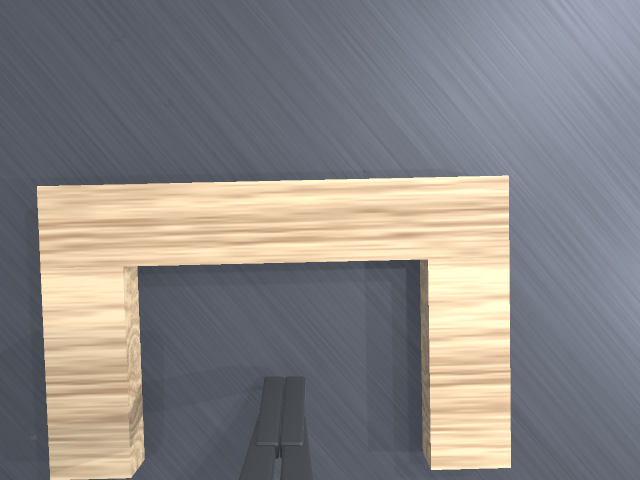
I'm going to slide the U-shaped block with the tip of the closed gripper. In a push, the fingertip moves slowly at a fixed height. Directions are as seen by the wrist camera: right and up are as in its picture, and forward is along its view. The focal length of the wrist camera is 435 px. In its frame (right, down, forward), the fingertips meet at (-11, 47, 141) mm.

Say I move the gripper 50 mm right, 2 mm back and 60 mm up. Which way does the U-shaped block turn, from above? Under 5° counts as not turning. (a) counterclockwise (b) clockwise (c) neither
a
